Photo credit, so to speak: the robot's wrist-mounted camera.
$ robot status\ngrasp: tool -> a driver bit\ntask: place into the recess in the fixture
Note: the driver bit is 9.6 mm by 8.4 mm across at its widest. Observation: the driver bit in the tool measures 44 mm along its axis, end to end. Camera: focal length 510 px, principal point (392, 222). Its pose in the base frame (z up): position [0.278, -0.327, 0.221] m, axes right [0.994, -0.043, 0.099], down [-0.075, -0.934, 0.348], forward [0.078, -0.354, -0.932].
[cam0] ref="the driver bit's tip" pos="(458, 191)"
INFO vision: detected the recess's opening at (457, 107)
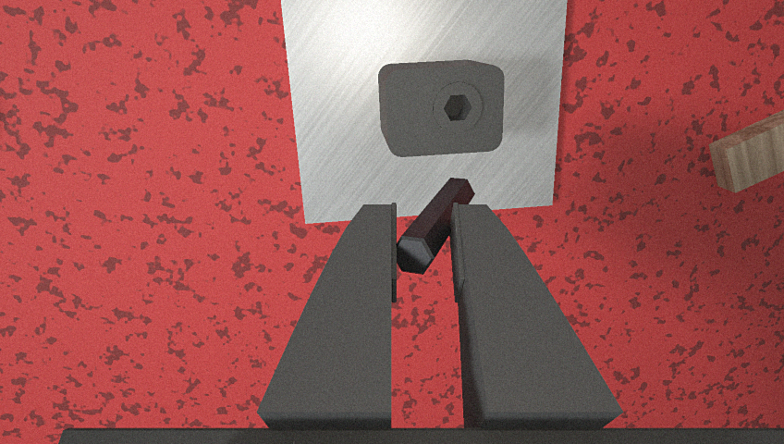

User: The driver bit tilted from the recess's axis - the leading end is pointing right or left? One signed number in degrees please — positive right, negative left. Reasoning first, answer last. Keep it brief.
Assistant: Leading end at (458, 191)
30 mm back along its center line: (430, 230)
If it were straight, that would be at (487, 230)
The difference has a component of 54.6 px left
At about 4.26 px/mm, that's 54.6 / 4.26 = 12.8 mm
Its rear end leans asin(12.8 / 30) = 25° that way, so its leading end points right
So: 25

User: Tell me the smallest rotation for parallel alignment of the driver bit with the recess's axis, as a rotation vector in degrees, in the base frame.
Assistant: [-1, 25, 0]

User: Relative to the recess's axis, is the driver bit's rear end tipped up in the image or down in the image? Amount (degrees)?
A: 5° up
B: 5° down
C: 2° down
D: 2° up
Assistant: C

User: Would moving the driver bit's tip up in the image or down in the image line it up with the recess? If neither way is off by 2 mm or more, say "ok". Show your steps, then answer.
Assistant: Leading end at (458, 191), recess at (457, 107)
Gap along the axis ≈ 43.4 mm
Pushed straight in, it lands at (432, 156)
Its miss has a component of 48.4 px down in the image
Scale that way ≈ 2.79 px/mm
Offset = 48.4 / 2.79 = 17.3 mm
So: Up

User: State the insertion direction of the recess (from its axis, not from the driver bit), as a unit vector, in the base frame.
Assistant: [0.00, 0.00, -1.00]

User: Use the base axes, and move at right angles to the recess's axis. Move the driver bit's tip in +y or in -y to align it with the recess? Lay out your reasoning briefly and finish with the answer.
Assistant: Move right ≈ 8.6 mm, along [1.00, -0.04, 0.00]
Move down in the image ≈ -17.4 mm, along [-0.04, -1.00, 0.00]
y: 8.6 × -0.04 + -17.4 × -1.0 = 17.1 mm
So: +y

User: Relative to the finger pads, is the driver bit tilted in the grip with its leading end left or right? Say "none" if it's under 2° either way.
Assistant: Right

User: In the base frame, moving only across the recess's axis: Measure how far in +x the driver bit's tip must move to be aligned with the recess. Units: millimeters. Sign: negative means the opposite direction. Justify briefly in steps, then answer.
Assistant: Move right ≈ 8.6 mm, along [1.00, -0.04, 0.00]
Move down in the image ≈ -17.4 mm, along [-0.04, -1.00, 0.00]
x: 8.6 × 1.0 + -17.4 × -0.04 = 9.3 mm
So: 9.3
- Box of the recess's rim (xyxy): [444, 94, 471, 120]
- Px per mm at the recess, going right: 2.8
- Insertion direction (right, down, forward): [-0.10, -0.35, 0.93]
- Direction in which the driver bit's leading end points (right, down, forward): [0.34, -0.36, 0.87]
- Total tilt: 25°
